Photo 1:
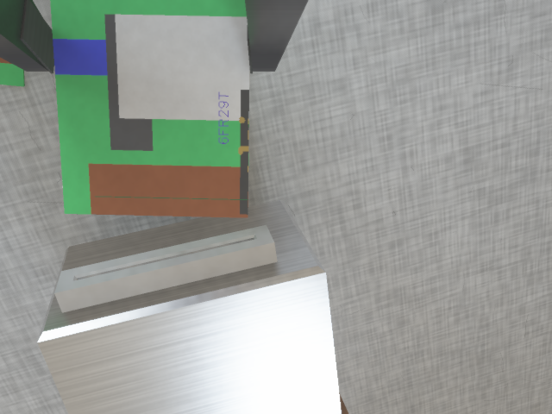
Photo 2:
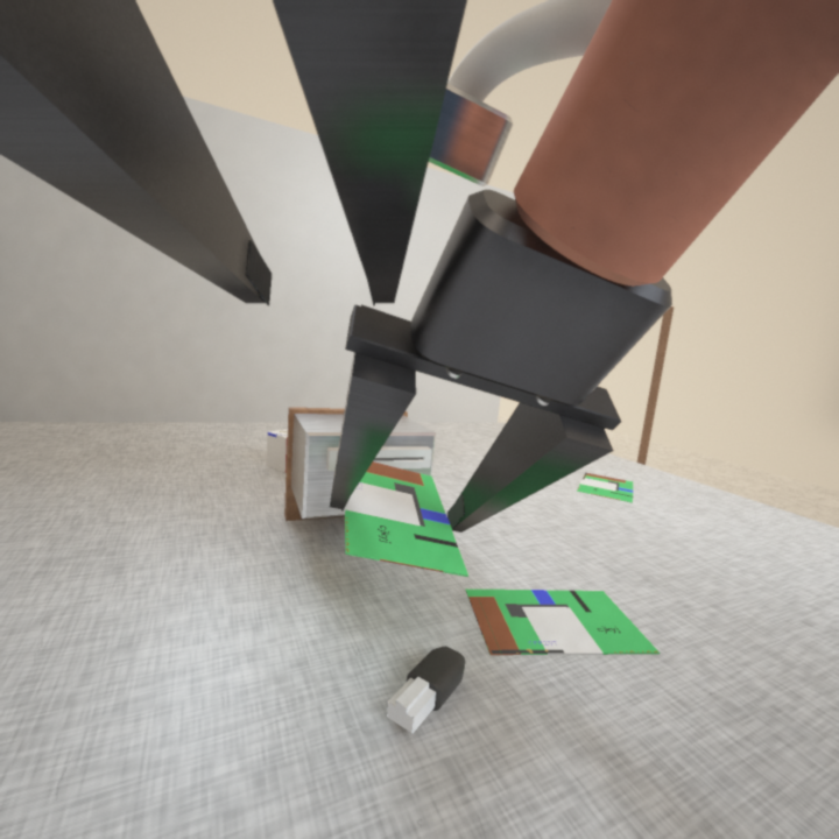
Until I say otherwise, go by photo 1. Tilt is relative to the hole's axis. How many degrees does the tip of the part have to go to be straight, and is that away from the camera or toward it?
11°, away from the camera

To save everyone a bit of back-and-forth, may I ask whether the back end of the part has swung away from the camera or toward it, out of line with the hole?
Away

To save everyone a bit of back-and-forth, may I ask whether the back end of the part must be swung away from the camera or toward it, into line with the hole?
Toward

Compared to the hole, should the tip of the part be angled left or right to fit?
Right.

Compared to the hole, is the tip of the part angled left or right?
Left.

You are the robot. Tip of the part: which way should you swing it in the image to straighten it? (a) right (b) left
a
